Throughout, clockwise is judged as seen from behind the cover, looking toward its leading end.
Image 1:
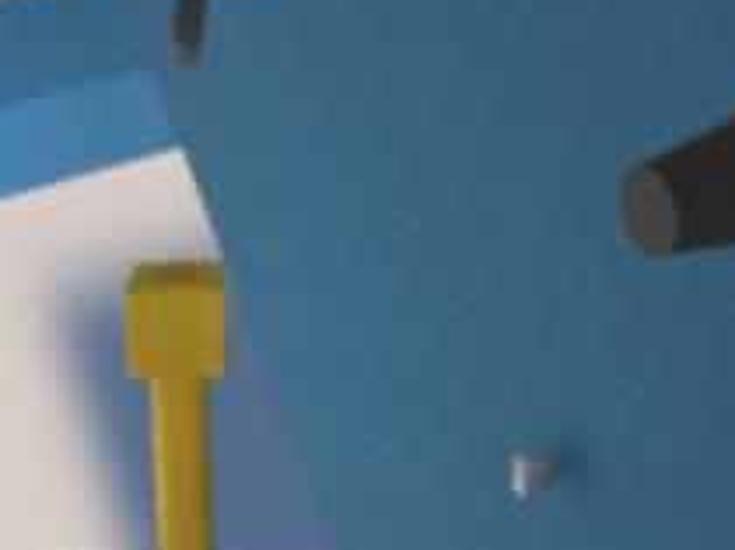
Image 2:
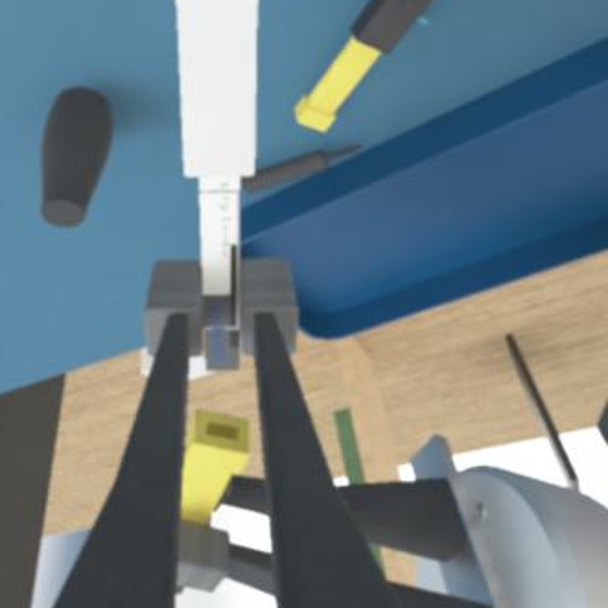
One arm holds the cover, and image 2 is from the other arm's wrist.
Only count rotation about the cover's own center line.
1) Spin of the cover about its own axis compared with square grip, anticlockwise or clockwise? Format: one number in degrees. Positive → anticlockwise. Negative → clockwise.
1

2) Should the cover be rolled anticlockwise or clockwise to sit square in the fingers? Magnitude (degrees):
Clockwise, 1 degree
